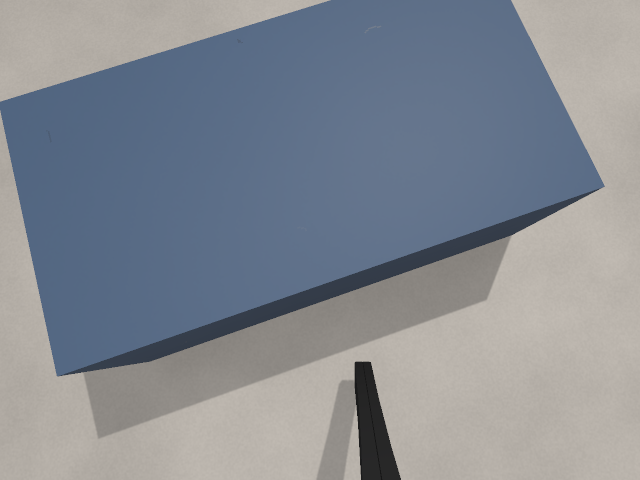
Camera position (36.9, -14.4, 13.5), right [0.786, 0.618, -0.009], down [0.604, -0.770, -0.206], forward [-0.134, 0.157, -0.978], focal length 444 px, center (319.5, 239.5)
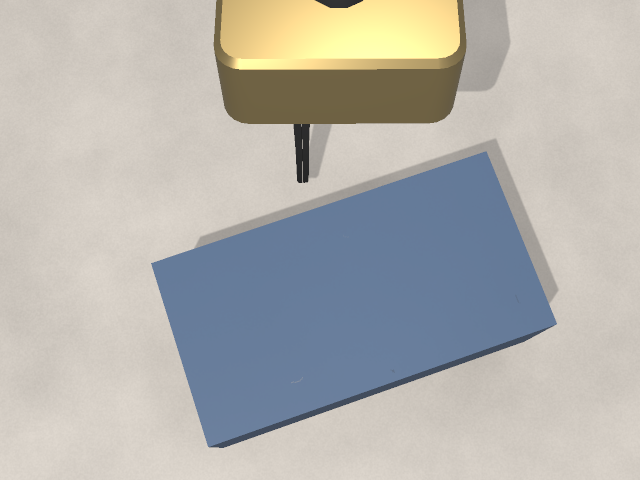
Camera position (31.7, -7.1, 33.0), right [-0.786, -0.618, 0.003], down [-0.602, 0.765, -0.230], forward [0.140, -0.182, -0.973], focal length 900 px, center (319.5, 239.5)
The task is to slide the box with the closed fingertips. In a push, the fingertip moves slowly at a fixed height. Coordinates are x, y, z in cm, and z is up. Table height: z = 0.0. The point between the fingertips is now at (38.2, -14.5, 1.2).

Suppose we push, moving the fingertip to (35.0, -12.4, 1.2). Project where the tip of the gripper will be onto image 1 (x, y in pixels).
(317, 233)

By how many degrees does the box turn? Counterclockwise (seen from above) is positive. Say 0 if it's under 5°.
0
